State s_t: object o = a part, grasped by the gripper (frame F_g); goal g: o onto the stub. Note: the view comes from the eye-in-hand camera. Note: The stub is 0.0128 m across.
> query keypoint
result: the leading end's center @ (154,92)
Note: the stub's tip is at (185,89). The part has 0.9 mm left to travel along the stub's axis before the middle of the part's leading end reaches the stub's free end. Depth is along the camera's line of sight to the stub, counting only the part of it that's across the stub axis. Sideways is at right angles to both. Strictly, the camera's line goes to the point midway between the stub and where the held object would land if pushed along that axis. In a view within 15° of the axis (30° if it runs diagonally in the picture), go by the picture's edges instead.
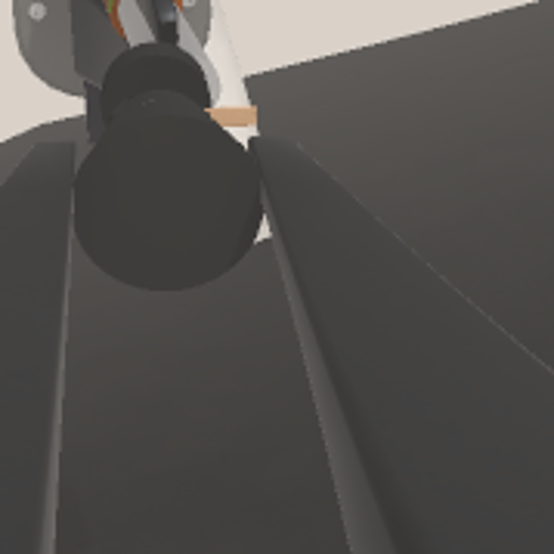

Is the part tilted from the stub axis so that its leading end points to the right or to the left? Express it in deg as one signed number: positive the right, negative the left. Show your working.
Leading end at (154,92)
30 mm back along its center line: (162,155)
If it were straight, that would be at (178,152)
The difference has a component of 16.8 px to the left
At about 6.57 px/mm, that's 16.8 / 6.57 = 2.6 mm
Its tail end leans asin(2.6 / 30) = 5° that way, so its leading end points to the right
Answer: 5

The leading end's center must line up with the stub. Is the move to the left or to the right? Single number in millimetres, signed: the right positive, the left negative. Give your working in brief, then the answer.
Leading end at (154,92), stub at (185,89)
Gap along the axis ≈ 0.9 mm
Pushed straight on, it lands at (154,90)
Its miss has a component of 29.2 px to the left
Scale that way ≈ 5.65 px/mm
Offset = 29.2 / 5.65 = 5.2 mm
Answer: 5.2

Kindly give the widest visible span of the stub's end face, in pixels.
72

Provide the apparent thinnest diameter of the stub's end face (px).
67

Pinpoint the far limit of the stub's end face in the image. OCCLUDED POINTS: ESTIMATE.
(199,120)

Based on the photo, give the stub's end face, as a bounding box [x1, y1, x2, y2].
[150, 55, 220, 123]

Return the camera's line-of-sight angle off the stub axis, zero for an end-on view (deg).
20

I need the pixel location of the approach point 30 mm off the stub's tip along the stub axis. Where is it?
(214,148)

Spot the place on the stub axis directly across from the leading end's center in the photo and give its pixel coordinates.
(186,91)

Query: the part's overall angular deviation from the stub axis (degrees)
5
